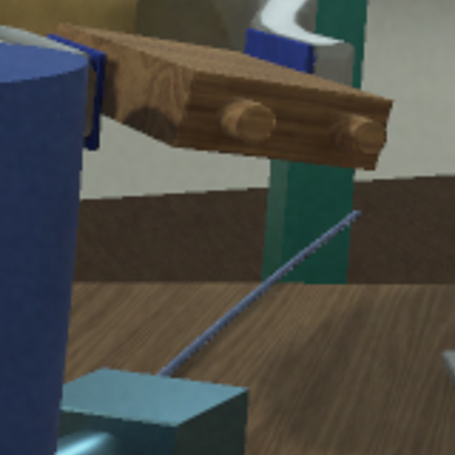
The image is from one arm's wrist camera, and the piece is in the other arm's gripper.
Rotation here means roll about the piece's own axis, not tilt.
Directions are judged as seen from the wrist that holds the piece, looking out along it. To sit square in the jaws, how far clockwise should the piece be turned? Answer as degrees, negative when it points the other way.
11
